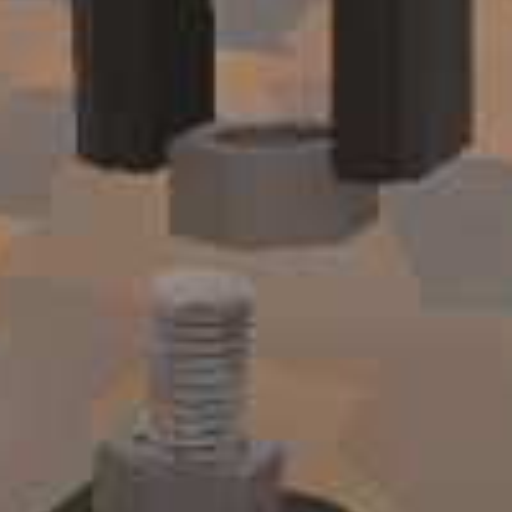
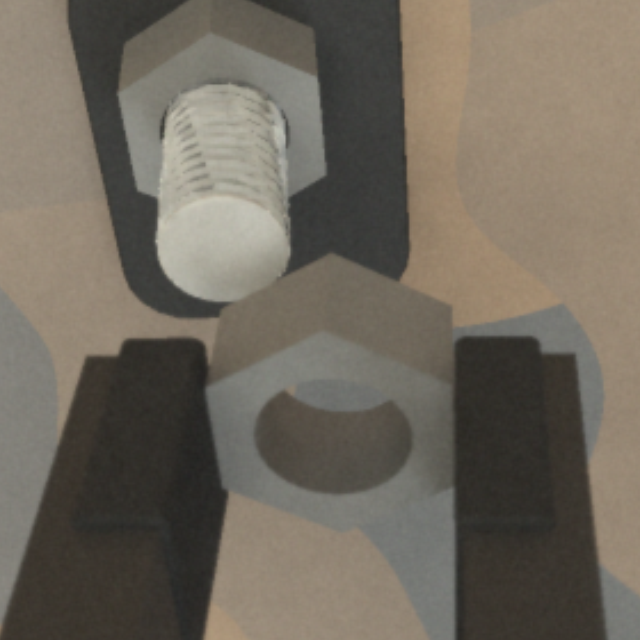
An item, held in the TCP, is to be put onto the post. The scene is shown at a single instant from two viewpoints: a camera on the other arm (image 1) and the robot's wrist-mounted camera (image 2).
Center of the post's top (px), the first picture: [203, 283]
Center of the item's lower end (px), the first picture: [273, 228]
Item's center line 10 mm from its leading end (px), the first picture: [272, 159]
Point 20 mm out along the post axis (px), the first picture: [212, 156]
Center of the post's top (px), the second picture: [223, 253]
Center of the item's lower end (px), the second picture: [340, 357]
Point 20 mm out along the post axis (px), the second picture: [221, 364]
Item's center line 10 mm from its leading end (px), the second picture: [335, 416]
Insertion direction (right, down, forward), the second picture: [-0.08, -0.67, 0.74]
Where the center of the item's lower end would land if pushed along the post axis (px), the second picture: [335, 288]
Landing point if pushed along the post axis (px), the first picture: [266, 311]

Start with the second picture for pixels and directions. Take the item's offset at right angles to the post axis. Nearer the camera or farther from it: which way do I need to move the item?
Nearer the camera.

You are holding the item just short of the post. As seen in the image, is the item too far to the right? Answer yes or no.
Yes

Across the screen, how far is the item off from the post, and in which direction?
13 mm to the right

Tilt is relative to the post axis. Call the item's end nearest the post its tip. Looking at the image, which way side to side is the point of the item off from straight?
Right

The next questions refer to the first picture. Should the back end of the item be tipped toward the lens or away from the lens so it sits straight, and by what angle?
Toward the lens, 3°

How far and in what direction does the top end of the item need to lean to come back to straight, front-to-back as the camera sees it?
3° toward the camera
